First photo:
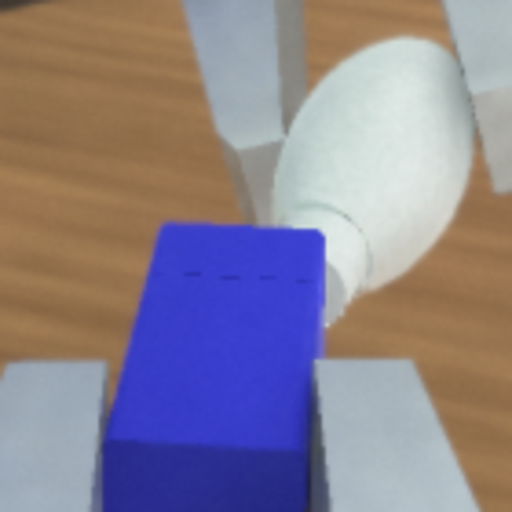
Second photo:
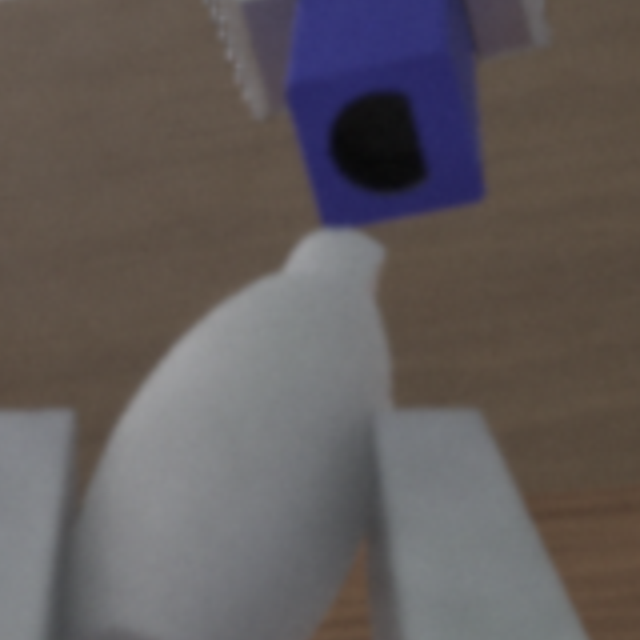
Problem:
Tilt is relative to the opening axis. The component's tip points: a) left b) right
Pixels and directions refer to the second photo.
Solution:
b
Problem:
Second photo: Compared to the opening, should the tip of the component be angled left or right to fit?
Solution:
Left.
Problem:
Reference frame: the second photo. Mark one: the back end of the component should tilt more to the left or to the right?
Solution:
right
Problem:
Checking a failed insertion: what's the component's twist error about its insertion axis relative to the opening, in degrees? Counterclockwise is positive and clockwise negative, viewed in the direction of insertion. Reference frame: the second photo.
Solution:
-25°
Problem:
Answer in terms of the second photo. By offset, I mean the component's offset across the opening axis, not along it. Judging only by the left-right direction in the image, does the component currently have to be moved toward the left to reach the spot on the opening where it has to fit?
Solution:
No
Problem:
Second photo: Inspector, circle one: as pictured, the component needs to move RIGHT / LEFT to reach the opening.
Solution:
Right
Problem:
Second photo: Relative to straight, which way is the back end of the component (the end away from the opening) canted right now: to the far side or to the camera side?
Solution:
Far side
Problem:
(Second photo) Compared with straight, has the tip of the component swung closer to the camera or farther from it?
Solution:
closer
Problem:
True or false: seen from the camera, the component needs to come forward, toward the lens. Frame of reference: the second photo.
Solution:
True
